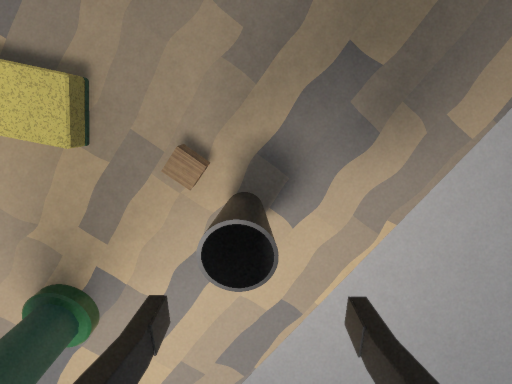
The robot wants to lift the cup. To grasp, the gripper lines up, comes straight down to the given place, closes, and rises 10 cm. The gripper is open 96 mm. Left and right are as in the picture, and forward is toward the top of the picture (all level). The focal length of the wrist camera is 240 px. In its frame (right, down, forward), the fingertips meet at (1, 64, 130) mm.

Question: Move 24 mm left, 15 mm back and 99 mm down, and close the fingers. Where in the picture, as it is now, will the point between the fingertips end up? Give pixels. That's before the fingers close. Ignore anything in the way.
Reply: (232, 243)

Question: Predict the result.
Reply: It's held firmly, and lifts cleanly.

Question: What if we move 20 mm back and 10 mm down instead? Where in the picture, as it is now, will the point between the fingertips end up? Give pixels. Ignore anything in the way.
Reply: (257, 323)

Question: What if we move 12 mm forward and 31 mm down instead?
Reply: (257, 258)

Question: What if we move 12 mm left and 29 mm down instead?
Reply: (238, 276)

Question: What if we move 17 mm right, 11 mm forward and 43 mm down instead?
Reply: (281, 249)

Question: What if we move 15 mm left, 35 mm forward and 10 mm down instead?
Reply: (229, 243)

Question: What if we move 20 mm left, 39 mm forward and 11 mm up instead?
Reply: (212, 257)

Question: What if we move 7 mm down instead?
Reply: (257, 299)

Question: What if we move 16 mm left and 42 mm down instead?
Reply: (235, 264)
